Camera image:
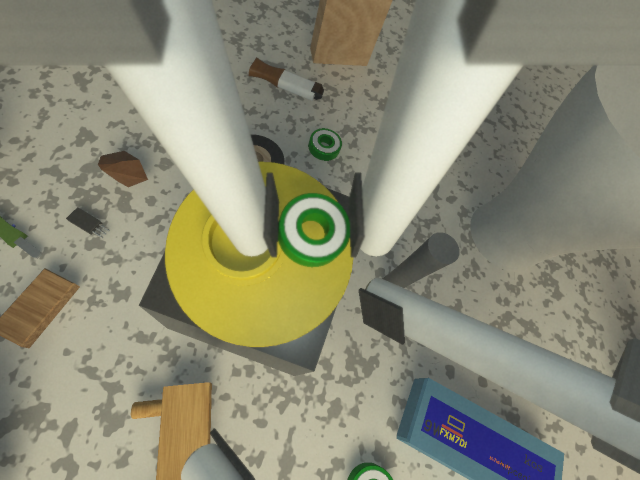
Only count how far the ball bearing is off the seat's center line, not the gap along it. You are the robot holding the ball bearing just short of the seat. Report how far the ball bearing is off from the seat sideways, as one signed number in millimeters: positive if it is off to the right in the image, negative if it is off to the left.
+24 mm
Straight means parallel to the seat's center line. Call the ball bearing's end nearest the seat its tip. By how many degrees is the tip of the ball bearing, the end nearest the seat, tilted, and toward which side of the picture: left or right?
4.9° to the left
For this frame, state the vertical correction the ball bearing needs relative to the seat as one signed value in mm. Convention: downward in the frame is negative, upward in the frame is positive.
-1 mm
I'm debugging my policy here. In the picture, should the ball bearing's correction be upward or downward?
Downward
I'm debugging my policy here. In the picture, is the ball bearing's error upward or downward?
Upward
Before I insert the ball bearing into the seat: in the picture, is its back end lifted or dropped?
Lifted
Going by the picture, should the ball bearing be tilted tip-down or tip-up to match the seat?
tip-up
